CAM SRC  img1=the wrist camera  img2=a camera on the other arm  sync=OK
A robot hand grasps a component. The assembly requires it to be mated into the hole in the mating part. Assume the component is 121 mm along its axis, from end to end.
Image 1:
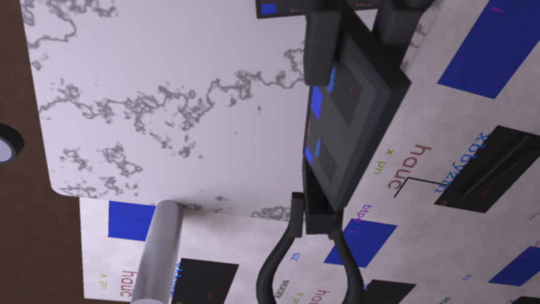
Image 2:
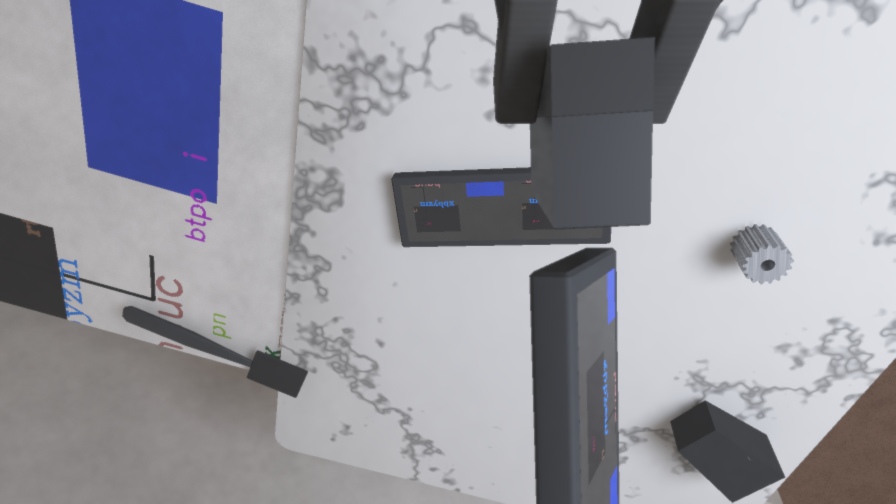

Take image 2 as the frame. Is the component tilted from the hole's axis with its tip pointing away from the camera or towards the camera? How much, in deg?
7 degrees away
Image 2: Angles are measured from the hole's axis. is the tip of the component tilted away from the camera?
yes
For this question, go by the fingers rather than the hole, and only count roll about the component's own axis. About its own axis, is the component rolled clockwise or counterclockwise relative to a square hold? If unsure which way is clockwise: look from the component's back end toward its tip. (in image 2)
Counterclockwise
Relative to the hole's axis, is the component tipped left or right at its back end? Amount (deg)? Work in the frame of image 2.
1 degree right
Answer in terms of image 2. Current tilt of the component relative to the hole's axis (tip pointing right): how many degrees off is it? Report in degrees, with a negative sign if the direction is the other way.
-1
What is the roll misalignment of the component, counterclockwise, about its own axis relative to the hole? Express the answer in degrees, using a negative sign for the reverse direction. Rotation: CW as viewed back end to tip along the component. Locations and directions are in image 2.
24
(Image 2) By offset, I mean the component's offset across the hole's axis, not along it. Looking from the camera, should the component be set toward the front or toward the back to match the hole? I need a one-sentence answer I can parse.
It should be set toward the back.
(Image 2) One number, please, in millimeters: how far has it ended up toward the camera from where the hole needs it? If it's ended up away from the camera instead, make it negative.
+7 mm
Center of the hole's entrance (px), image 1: (319, 177)
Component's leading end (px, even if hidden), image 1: (323, 178)
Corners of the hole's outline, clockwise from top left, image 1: (309, 149), (323, 149), (329, 208), (314, 209)
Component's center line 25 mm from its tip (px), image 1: (328, 161)
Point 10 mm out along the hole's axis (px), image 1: (320, 169)
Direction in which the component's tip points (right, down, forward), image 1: [0.04, 0.45, 0.89]
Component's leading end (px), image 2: (578, 257)
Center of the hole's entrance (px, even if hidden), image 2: (579, 206)
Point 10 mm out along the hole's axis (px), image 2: (579, 246)
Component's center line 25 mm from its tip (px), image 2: (580, 362)
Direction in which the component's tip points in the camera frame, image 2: [-0.05, -0.99, -0.11]
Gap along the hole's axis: 11 mm
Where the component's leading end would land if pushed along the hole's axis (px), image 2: (578, 211)
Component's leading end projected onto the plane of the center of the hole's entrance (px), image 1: (322, 186)
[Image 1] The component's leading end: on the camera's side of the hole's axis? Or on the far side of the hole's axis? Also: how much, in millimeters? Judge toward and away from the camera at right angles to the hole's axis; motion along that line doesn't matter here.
7 mm to the camera's side
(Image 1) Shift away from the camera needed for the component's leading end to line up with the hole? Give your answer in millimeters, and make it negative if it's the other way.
7
